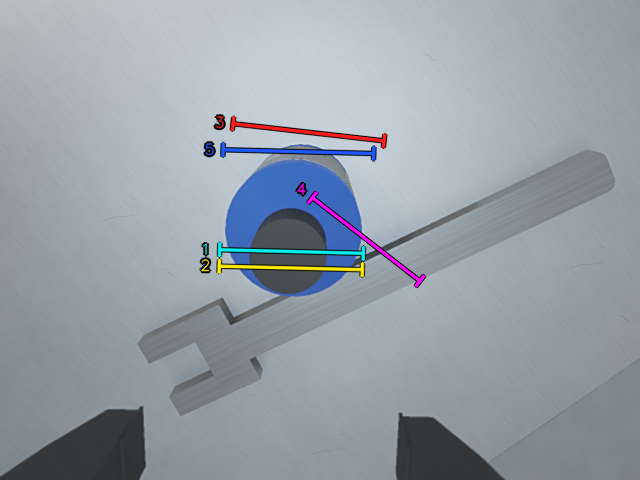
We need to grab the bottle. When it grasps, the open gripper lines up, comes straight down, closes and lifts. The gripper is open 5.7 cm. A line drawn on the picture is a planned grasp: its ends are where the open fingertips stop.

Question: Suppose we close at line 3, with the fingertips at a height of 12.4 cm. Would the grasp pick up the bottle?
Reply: No.
